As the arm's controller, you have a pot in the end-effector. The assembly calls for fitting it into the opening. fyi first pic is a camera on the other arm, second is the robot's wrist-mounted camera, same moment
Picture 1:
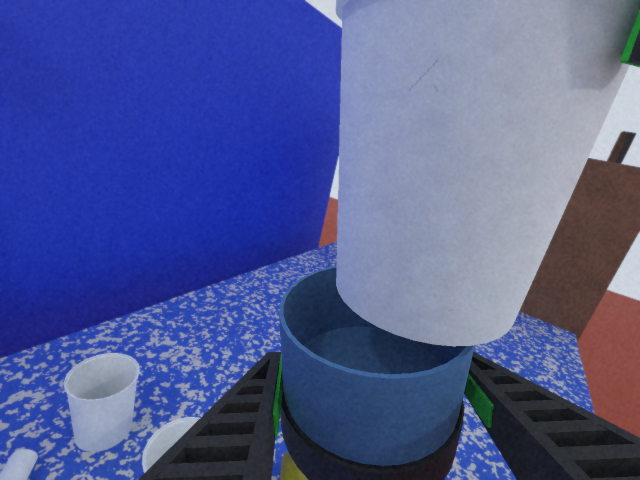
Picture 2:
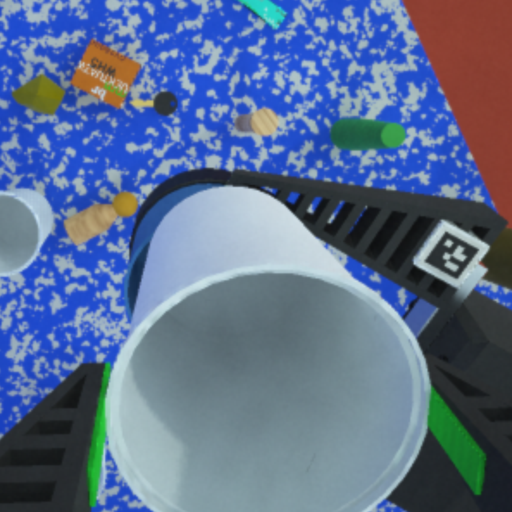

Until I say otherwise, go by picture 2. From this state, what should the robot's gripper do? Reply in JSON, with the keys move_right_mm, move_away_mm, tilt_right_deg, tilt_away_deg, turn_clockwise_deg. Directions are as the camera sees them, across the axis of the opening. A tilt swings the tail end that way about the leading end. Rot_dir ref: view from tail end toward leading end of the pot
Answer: {"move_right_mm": -6.6, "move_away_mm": 12.4, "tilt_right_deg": -3, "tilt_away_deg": 2, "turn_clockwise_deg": 0}
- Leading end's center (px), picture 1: (419, 288)
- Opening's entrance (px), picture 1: (373, 305)
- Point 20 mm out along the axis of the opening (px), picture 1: (377, 245)
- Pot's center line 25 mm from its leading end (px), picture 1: (435, 209)
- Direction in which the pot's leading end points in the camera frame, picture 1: [-0.05, 0.92, 0.40]
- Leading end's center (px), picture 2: (228, 264)
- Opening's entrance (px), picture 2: (211, 294)
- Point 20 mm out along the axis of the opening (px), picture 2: (213, 327)
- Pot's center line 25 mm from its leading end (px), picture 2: (238, 302)
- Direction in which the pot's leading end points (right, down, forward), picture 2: [-0.02, -0.26, 0.97]
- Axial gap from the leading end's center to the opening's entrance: 5.1 mm
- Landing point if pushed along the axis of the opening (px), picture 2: (227, 257)
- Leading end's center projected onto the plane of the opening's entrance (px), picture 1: (417, 302)
